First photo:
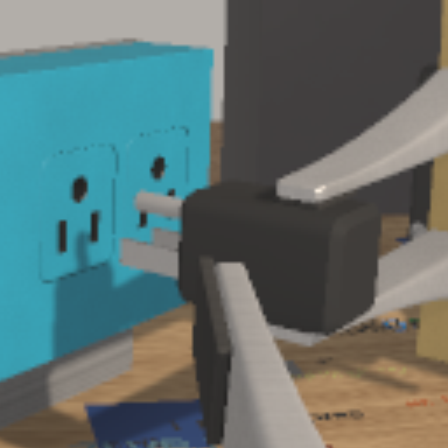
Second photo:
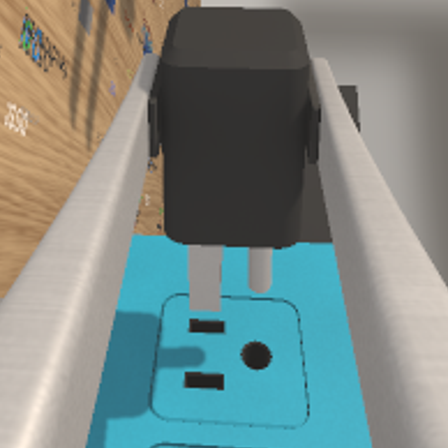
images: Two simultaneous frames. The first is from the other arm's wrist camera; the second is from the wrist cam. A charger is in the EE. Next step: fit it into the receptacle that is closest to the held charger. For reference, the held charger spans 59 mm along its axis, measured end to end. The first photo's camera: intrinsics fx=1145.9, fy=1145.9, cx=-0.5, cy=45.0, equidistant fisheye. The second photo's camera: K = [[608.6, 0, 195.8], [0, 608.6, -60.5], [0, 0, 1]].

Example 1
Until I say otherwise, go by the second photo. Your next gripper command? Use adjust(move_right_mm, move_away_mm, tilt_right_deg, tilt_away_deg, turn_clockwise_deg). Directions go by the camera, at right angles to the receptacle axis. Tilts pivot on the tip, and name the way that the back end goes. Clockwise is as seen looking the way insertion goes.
adjust(-0.1, -0.4, 0, 0, 0)
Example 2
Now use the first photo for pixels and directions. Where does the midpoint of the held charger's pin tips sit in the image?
(137, 224)
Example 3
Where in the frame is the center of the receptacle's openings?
(79, 212)
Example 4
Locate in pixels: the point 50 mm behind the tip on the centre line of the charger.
(324, 263)
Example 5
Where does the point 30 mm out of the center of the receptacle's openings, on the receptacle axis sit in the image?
(178, 233)
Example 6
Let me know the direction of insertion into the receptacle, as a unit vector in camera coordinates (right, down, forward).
[-0.73, -0.08, 0.68]
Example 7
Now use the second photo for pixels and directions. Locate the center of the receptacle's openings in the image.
(229, 353)
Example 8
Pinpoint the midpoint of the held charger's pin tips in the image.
(231, 284)
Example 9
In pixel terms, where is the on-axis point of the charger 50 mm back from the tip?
(234, 69)
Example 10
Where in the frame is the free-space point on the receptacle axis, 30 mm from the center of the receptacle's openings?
(231, 240)
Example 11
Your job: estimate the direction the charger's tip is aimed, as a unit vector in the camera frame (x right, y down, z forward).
[0.00, 0.96, 0.28]
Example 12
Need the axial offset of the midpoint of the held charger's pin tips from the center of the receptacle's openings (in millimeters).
18.4 mm
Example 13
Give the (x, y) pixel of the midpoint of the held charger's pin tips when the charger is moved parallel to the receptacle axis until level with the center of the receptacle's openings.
(229, 352)
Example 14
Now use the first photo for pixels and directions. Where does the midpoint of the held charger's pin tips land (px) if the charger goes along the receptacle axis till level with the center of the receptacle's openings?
(78, 211)
